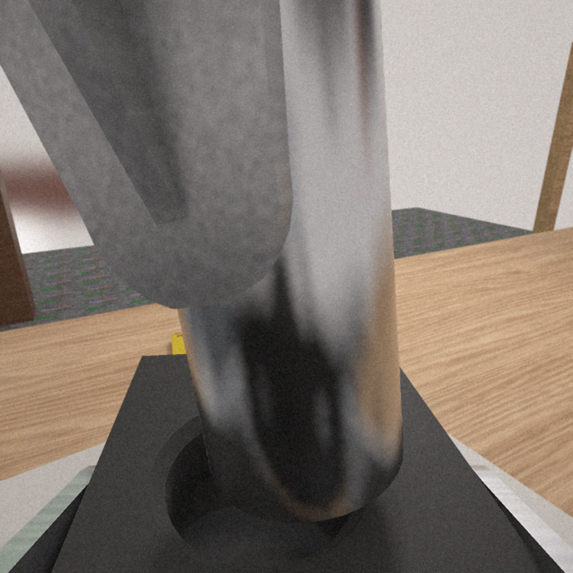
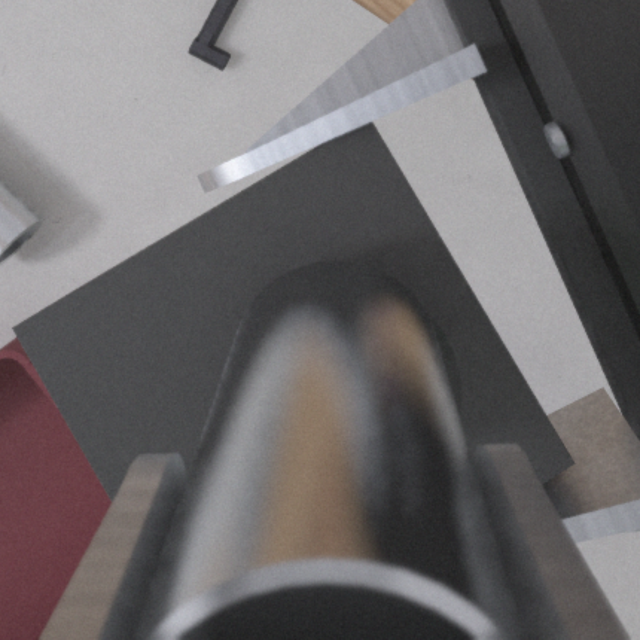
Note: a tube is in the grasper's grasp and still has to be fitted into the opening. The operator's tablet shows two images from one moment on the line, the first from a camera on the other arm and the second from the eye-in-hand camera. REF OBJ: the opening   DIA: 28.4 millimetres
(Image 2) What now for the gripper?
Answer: Tilt the tube's rear end 2 degrees right and 9 degrees towards the camera, pivoting on its tip. Shift the tube 0.8 mm right and 6.4 mm away from the camera. Then slide it straight in.
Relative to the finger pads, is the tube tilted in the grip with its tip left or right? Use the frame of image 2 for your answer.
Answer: right
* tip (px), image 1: (305, 443)
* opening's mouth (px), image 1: (261, 464)
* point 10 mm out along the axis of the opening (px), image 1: (261, 408)
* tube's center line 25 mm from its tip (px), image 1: (283, 274)
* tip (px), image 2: (336, 360)
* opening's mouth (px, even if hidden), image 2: (344, 395)
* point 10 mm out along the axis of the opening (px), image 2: (346, 423)
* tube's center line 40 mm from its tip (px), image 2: (331, 589)
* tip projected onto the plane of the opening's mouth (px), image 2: (335, 349)
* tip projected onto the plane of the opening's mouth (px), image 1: (304, 471)
